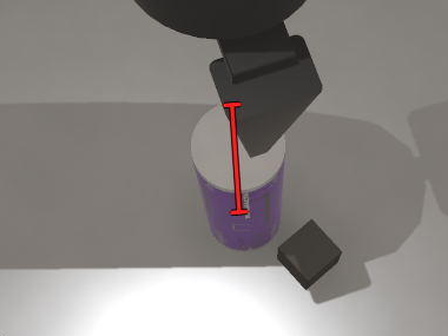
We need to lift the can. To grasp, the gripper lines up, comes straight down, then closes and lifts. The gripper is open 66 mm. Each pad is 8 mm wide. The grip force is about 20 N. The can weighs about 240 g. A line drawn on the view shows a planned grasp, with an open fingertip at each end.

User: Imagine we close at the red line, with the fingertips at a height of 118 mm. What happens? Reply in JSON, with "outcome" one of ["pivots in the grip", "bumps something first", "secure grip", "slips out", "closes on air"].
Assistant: {"outcome": "secure grip"}
